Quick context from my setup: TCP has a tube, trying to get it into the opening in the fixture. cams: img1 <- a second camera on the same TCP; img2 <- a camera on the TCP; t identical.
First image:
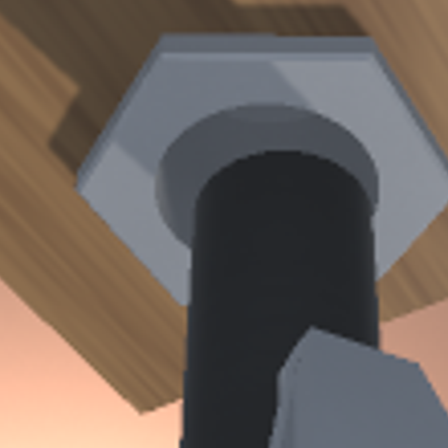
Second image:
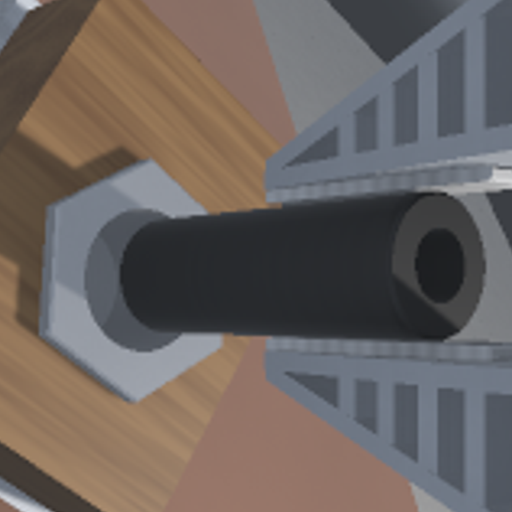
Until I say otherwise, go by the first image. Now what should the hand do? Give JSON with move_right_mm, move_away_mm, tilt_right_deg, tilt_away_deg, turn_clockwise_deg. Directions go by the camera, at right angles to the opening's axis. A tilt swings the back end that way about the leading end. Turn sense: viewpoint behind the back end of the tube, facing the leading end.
{"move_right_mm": -1.4, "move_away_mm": -0.1, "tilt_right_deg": 0, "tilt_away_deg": 0, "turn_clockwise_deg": 0}
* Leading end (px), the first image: (283, 220)
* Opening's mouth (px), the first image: (267, 193)
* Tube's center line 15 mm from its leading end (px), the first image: (283, 353)
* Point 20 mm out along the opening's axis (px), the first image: (264, 371)
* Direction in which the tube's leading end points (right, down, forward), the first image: [0.00, -0.75, 0.66]
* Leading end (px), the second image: (166, 276)
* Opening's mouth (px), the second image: (145, 280)
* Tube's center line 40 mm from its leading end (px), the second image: (394, 267)
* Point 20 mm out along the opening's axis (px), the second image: (241, 277)
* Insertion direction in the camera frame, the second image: [-0.61, 0.00, 0.79]
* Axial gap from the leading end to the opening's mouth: 3.2 mm
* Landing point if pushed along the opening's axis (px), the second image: (152, 276)
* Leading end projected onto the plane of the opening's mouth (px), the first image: (283, 194)
